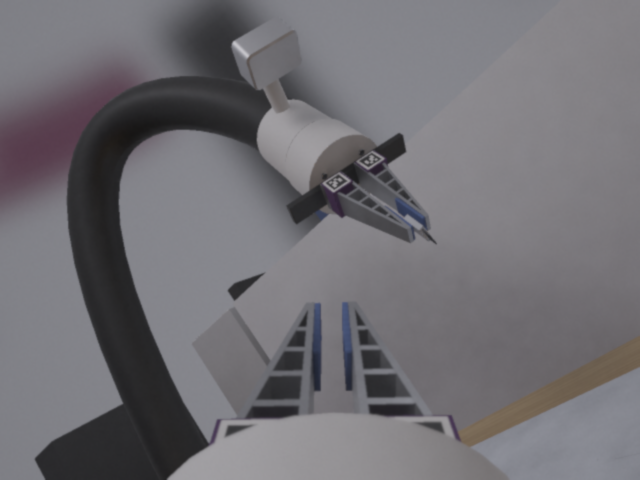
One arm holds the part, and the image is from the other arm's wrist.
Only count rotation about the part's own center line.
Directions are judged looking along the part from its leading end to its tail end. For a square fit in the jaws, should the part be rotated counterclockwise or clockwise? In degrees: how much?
19.5° clockwise
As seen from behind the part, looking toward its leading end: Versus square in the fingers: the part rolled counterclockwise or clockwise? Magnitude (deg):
19.5° clockwise
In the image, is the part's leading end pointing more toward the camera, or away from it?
toward
